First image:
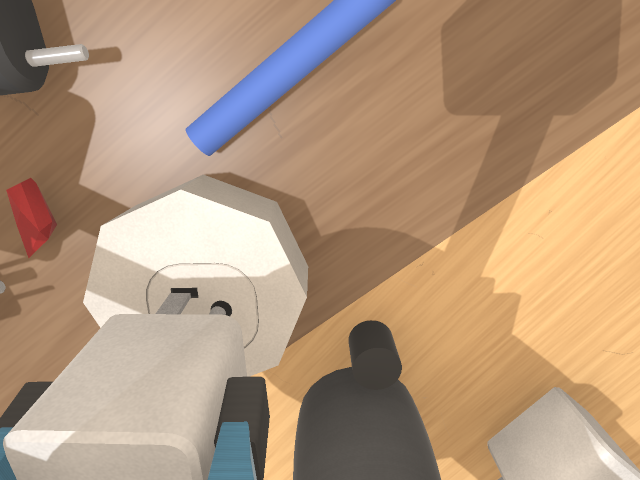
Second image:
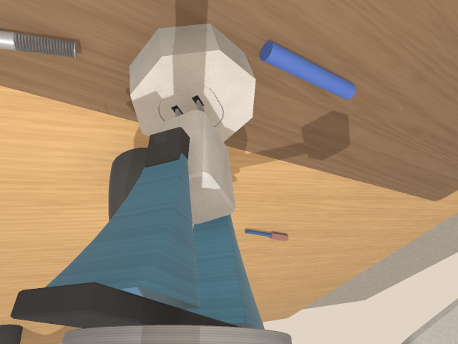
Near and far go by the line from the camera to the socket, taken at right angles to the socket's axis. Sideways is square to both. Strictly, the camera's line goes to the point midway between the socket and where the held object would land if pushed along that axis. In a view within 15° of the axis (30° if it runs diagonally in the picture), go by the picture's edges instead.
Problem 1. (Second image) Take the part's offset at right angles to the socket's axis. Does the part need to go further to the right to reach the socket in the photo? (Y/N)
N

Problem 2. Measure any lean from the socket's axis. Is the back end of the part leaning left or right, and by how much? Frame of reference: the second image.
Left, 6°
